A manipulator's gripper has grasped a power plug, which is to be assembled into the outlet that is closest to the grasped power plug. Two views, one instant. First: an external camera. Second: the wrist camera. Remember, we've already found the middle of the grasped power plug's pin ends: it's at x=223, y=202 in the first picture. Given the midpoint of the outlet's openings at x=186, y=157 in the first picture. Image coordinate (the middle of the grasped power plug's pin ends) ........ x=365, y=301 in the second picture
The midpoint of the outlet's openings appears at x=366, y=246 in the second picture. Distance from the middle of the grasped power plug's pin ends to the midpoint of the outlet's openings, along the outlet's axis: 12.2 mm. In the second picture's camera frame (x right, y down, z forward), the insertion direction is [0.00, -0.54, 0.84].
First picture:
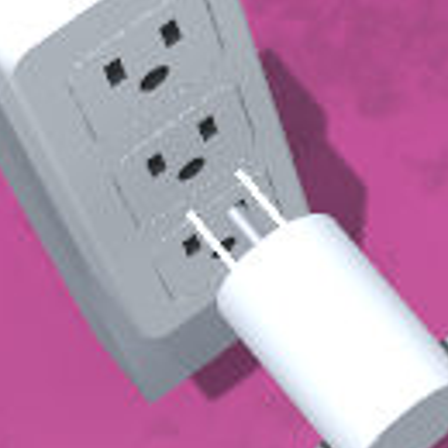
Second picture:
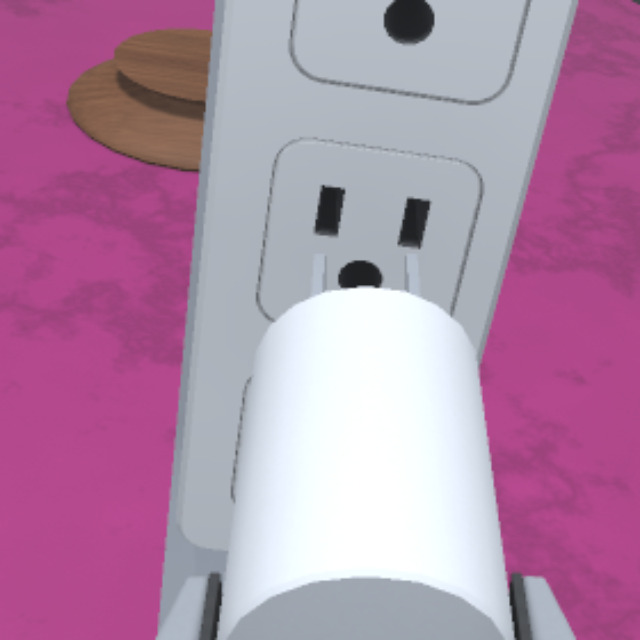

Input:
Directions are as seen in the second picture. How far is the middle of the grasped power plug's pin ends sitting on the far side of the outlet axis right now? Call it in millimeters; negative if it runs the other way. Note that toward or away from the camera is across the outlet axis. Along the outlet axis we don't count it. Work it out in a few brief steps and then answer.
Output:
The second picture: tip at x=365, y=301, outlet at x=366, y=246
The first picture: tip at x=223, y=202, outlet at x=186, y=157
Let g be the gap along the axis, d the offset away from the second picture's camera, and s the offset to the right in the second picture
s ≈ -0.1 mm
In the second picture it looks 7.8 mm out along the axis: 0.52 g + 0.85 d = 7.8
In the first picture it looks 11.7 mm out along the axis: 0.9 g + 0.43 d - 0.01 s = 11.7
Solving: g = 12.2 mm, d = 1.7 mm
Answer: 1.7

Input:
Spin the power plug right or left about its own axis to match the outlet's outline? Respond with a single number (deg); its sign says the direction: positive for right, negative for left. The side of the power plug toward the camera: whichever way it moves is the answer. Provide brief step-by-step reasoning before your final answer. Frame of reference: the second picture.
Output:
Across its tip, its midline runs from x=315, y=301 to x=415, y=301
Matched to the outlet, that would run from x=316, y=294 to x=414, y=308
So it's rolled about 9° left
Answer: 9

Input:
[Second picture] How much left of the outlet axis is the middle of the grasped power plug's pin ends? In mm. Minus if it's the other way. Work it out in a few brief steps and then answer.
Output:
Tip at x=365, y=301, outlet at x=366, y=246
Gap along the axis ≈ 12.2 mm
Pushed straight in, it lands at x=365, y=256
Its miss has a component of 0.7 px left
Scale that way ≈ 6.63 px/mm
Offset = 0.7 / 6.63 = 0.1 mm
Answer: 0.1

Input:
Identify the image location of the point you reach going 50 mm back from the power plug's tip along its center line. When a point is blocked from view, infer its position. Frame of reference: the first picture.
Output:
x=374, y=382

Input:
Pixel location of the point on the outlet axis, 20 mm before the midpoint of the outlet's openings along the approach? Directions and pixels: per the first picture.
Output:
x=244, y=227

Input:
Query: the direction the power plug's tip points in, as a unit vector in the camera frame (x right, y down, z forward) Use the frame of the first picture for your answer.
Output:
[-0.63, -0.71, 0.31]

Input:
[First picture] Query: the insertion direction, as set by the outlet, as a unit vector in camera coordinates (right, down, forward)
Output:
[-0.63, -0.71, 0.31]

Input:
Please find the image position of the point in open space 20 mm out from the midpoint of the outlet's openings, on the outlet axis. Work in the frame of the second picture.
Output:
x=366, y=323

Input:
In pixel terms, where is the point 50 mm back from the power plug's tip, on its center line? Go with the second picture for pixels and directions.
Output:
x=365, y=570

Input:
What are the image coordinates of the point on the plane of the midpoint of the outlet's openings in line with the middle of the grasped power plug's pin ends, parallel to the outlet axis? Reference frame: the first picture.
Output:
x=188, y=160
